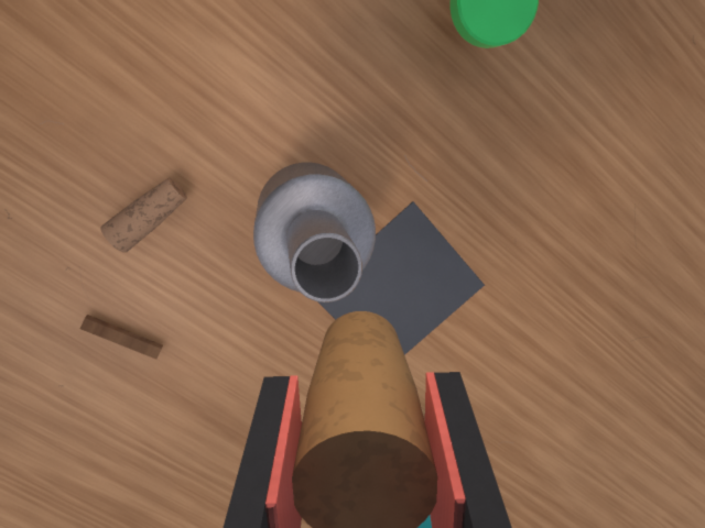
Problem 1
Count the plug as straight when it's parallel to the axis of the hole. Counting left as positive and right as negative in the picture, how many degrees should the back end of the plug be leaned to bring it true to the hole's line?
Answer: -10°

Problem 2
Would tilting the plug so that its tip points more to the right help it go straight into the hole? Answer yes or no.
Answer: no

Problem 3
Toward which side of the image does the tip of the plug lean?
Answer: Right

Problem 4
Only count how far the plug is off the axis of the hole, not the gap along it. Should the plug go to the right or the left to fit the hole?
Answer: It should go to the left.

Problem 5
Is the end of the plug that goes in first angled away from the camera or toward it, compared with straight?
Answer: toward

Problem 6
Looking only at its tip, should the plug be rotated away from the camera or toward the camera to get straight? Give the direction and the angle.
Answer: Away from the camera, 3°
